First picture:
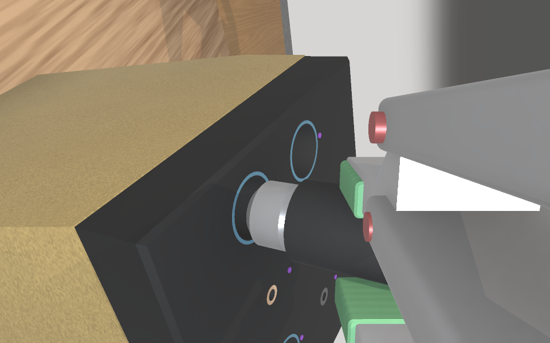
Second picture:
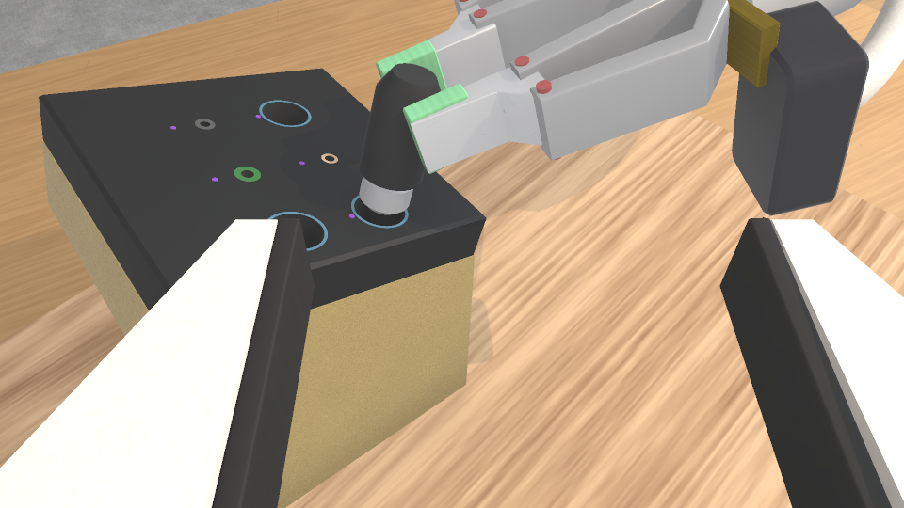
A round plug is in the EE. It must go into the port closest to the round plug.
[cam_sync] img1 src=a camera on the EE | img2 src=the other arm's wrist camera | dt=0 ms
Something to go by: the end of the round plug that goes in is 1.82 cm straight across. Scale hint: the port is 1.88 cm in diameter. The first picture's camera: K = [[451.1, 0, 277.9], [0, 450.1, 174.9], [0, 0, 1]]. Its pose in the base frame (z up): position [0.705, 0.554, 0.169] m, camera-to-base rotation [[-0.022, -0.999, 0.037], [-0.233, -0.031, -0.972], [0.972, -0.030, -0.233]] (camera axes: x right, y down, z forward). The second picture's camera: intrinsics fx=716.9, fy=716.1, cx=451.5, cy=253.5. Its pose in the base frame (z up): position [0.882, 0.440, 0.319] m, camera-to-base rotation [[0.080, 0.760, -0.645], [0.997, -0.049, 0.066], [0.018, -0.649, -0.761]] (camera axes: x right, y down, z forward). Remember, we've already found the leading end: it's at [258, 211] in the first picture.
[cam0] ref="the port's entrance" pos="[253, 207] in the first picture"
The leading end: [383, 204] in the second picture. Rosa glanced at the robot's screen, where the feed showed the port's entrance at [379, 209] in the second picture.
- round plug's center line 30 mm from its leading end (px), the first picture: [362, 231]
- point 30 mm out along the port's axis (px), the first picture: [354, 227]
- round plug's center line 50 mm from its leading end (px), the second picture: [413, 78]
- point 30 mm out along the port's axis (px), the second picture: [397, 139]
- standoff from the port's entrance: 2 mm
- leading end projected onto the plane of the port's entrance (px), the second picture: [381, 209]
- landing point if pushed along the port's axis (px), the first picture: [251, 210]
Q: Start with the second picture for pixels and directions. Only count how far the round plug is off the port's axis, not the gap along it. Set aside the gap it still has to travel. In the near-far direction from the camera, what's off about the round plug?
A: It's too far from the camera.
